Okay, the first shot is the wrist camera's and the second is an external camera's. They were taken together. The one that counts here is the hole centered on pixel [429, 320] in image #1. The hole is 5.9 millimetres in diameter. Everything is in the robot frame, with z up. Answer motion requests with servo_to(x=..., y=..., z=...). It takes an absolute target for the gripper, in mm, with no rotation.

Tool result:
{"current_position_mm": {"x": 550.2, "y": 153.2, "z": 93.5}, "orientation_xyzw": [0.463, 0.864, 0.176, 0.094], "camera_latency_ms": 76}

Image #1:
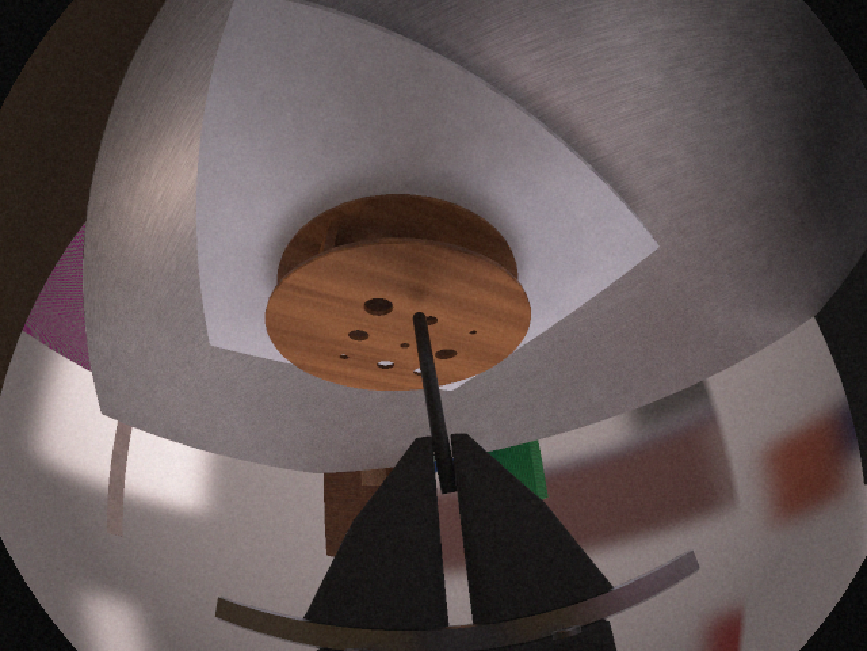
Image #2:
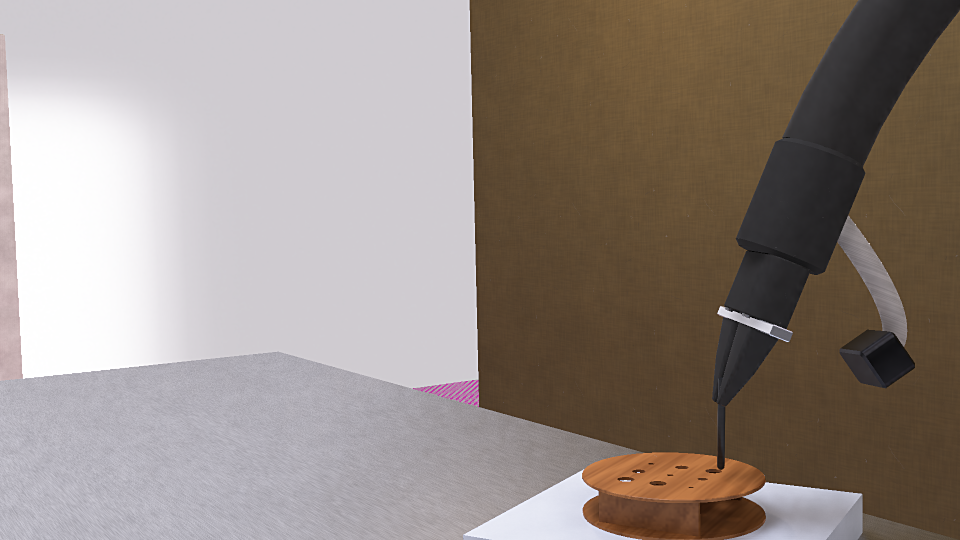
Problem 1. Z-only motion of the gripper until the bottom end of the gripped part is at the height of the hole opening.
servo_to(x=550.2, y=153.2, z=89.1)

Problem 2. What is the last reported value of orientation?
[0.463, 0.864, 0.176, 0.094]
